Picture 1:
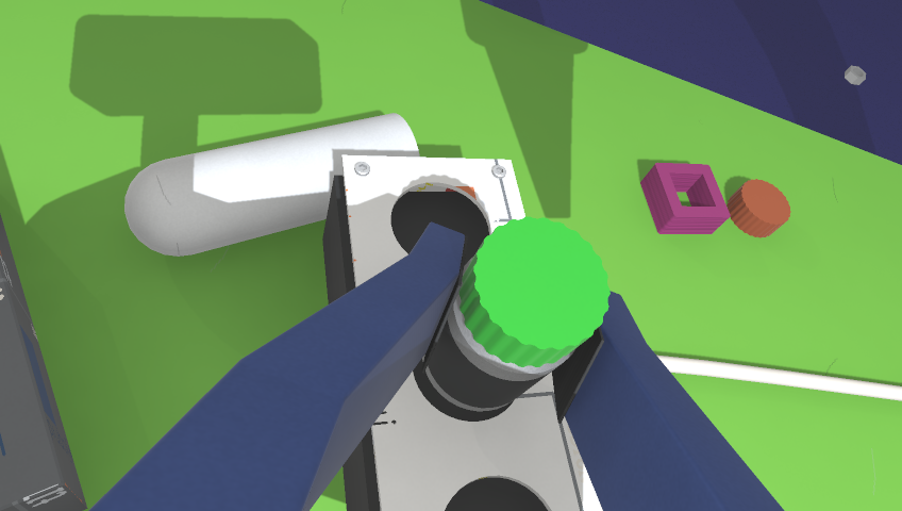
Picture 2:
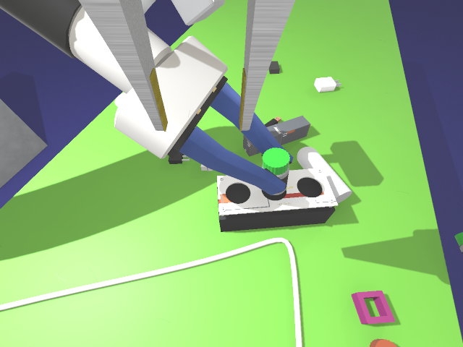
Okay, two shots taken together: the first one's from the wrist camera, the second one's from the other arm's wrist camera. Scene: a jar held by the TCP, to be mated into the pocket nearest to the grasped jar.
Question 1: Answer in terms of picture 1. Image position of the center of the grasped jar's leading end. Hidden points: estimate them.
[475, 356]
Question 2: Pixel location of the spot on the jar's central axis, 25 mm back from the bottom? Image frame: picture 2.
[275, 173]
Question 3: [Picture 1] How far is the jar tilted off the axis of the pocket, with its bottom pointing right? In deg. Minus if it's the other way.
2
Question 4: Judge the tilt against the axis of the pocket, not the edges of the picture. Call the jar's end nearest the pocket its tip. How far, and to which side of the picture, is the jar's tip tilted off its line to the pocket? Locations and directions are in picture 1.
2° to the right
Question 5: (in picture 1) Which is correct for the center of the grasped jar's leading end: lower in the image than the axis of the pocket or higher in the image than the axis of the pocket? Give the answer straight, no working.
lower
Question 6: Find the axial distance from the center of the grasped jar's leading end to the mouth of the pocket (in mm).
8
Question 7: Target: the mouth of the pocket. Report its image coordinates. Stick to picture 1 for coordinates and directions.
[468, 364]
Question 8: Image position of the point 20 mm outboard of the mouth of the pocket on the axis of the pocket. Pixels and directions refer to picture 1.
[490, 334]
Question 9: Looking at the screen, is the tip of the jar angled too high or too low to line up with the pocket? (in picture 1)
Too high
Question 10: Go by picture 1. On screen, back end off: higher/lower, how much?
Lower, 6°
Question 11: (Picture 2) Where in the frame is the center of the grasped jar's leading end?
[274, 186]
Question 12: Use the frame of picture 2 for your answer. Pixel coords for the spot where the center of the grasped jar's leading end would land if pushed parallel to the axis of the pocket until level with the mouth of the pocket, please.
[273, 189]
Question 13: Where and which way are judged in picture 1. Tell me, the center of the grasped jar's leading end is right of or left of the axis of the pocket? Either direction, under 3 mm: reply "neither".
neither
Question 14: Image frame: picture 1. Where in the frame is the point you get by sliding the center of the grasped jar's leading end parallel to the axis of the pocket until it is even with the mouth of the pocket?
[467, 368]
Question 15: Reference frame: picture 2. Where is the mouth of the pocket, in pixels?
[273, 189]
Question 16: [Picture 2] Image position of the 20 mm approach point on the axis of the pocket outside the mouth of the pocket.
[276, 180]
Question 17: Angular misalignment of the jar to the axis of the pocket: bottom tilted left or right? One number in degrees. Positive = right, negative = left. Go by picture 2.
6
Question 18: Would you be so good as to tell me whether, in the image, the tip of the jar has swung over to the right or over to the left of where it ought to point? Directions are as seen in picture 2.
It has swung 6° over to the right.
